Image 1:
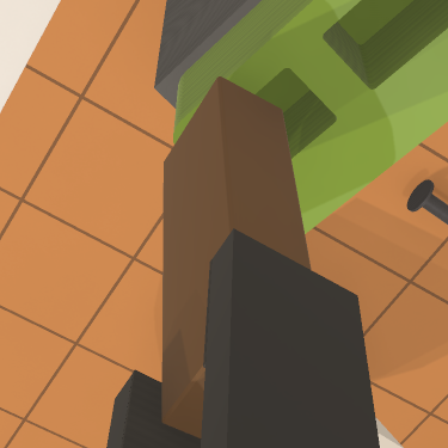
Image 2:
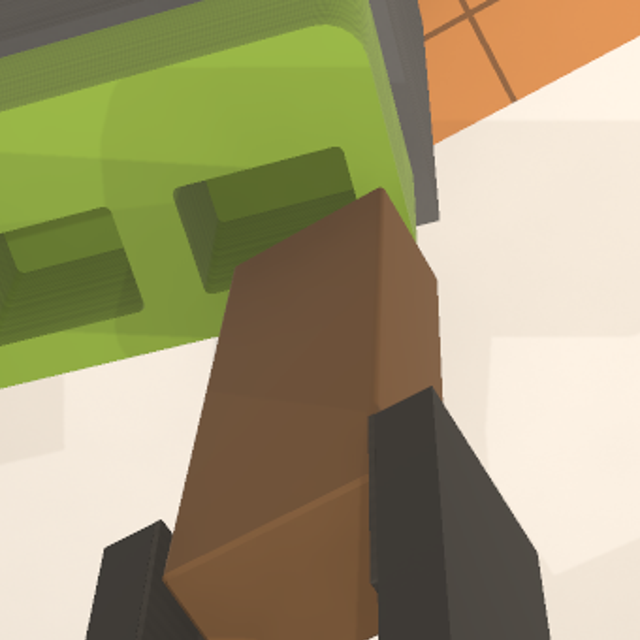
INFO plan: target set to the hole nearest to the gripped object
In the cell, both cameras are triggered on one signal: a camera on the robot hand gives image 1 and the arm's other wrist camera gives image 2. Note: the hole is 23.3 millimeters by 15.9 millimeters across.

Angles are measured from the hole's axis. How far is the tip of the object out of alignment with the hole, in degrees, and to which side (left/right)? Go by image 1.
2 degrees, left
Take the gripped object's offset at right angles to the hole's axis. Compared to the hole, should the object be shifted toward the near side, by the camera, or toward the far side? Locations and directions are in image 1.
Toward the far side, 1.0 mm.
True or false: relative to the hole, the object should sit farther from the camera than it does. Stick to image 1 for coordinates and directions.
True
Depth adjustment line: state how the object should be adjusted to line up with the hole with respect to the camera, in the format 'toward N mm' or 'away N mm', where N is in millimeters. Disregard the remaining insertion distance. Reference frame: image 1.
away 1.0 mm
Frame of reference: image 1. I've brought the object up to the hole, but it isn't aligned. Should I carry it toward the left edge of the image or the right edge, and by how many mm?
The right edge, 10.0 mm
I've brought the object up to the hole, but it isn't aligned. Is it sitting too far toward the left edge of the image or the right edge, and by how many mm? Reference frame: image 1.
The left edge, 10.0 mm
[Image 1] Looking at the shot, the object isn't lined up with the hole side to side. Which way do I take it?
Right
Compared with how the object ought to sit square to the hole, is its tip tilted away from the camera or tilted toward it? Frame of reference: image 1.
Toward it
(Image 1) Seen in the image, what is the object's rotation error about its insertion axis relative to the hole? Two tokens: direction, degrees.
anticlockwise 15
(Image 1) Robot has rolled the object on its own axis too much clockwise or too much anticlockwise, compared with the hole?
anticlockwise
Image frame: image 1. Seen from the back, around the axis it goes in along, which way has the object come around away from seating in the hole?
Counterclockwise
